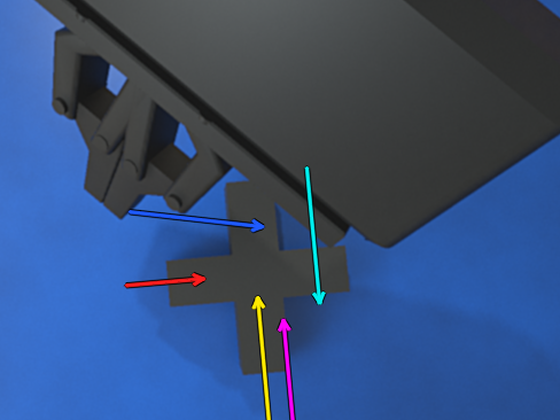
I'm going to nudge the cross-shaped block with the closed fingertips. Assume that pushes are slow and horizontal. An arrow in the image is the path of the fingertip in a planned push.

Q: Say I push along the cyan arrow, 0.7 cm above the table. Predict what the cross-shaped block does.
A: It slides, and turns clockwise by about 35° (seen from above).

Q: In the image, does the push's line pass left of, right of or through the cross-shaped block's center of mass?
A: Right of it

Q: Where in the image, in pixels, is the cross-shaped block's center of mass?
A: (255, 275)

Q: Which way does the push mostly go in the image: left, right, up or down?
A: down

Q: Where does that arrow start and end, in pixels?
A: From (306, 168) to (319, 302)
